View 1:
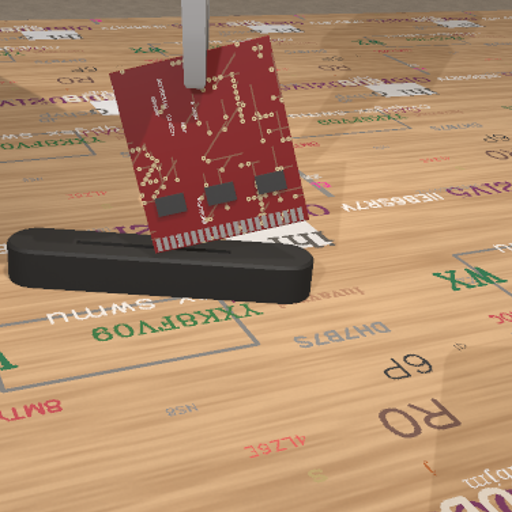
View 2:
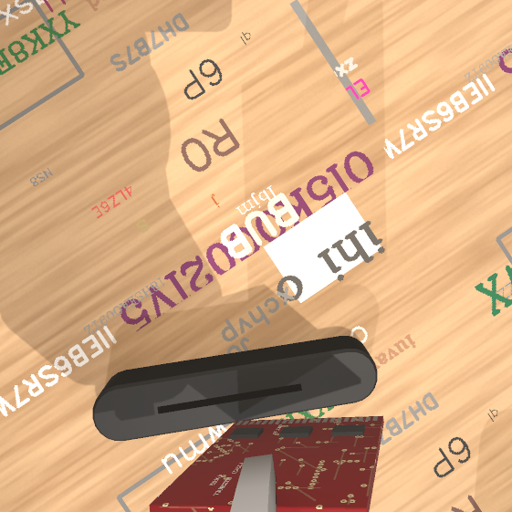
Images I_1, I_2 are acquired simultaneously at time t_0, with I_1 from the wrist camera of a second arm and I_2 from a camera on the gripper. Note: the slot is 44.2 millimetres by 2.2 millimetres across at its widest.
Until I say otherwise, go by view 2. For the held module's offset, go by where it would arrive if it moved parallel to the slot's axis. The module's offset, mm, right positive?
23 mm

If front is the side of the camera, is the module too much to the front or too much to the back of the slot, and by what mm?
Too much to the back, 4 mm.

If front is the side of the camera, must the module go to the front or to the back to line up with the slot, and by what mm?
To the front, 4 mm.

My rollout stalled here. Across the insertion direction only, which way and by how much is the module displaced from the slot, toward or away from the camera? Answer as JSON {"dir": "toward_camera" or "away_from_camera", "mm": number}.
{"dir": "away_from_camera", "mm": 4}

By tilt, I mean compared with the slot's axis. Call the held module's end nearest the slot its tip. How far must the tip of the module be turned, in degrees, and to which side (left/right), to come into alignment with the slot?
18 degrees, left

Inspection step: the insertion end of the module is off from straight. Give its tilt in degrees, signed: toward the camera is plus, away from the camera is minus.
-12°
